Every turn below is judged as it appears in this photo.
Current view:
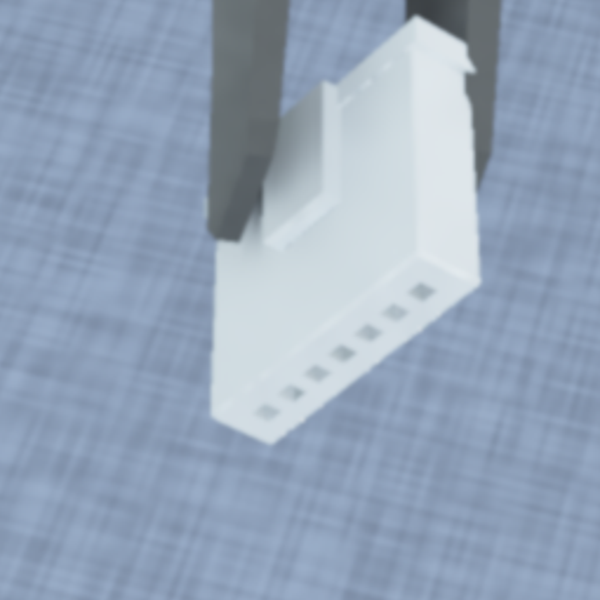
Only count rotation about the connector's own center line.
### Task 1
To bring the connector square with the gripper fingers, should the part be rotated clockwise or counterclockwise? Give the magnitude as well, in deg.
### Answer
Counterclockwise, 26°
